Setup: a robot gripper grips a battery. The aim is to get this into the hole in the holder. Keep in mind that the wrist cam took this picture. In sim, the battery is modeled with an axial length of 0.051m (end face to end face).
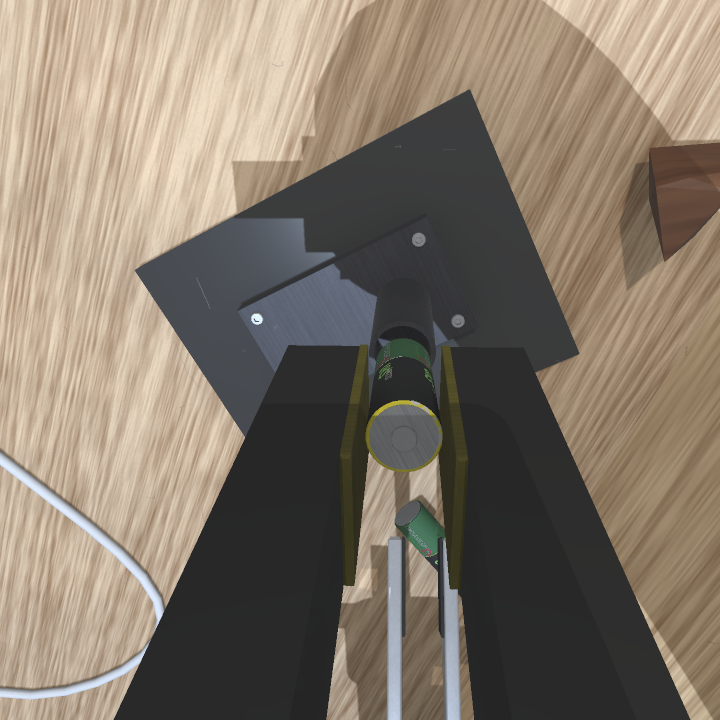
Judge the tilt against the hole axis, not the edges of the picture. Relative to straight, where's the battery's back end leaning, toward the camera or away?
It's leaning toward the camera.

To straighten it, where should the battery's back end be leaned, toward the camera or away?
It should be leaned away from the camera.

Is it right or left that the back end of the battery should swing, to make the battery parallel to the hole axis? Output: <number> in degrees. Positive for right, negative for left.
0

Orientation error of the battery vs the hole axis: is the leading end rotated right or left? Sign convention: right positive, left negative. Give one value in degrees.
0

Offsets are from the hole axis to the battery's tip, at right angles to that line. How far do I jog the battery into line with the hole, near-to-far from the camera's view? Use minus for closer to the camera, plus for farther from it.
+2.2 mm

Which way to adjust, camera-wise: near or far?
Far.

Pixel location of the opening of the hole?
(402, 352)

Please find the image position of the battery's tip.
(403, 364)

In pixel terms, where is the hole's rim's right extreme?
(431, 353)

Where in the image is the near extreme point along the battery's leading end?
(403, 338)

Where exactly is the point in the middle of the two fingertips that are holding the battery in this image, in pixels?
(404, 397)

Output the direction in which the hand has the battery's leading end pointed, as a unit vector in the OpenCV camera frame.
[0.05, -0.26, 0.96]

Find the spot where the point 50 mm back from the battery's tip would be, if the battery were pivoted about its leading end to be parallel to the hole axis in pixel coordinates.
(401, 472)

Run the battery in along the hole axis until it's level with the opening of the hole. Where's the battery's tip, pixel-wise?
(403, 345)
